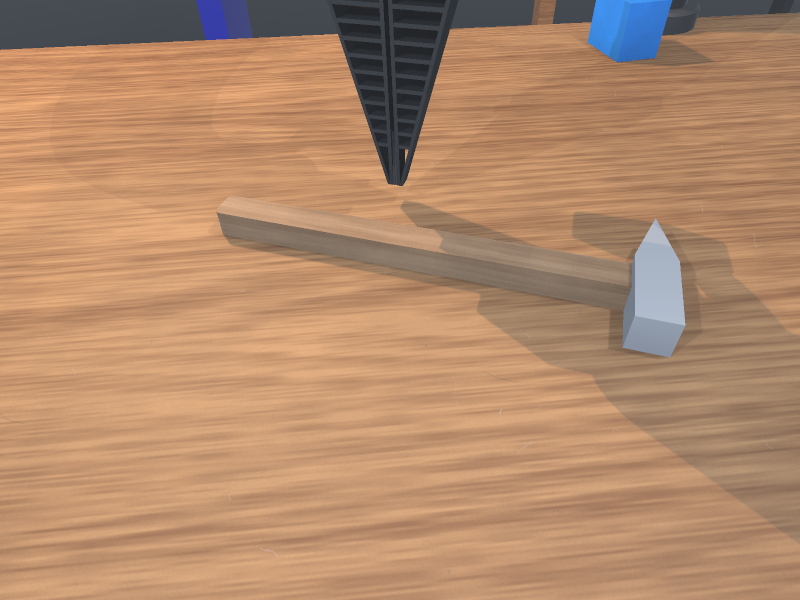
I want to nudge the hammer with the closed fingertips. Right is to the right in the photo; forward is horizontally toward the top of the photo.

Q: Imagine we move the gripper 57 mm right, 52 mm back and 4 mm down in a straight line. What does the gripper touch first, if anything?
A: Nothing
